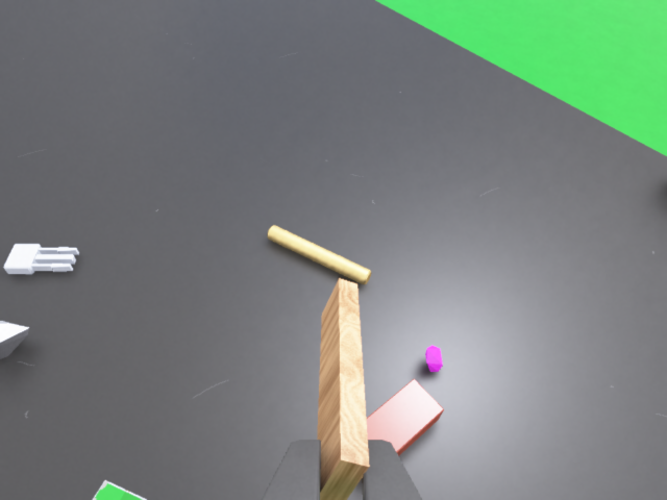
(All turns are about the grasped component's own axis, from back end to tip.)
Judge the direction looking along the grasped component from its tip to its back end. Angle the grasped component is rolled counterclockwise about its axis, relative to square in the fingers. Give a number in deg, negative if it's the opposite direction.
21
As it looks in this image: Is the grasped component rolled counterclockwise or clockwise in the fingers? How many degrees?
clockwise, 21°
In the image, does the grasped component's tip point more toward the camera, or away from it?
away
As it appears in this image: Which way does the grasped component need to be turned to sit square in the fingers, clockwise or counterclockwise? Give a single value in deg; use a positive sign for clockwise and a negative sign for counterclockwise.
-21
